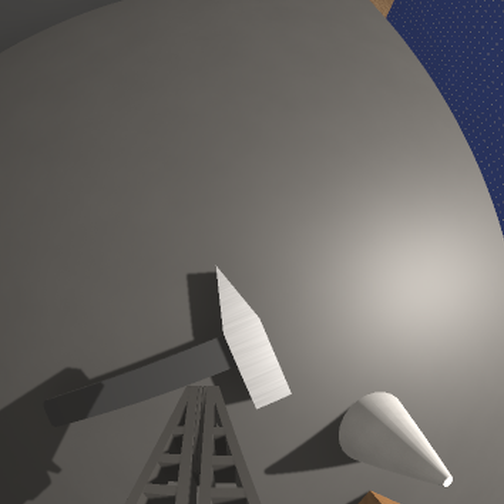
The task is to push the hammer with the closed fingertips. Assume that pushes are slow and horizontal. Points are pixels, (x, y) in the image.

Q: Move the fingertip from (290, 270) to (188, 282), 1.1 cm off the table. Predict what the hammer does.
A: It slides, and turns counterclockwise by about 35° (seen from above).

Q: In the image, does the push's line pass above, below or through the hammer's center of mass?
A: Above it

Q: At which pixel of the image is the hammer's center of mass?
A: (238, 351)

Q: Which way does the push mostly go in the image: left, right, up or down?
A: left
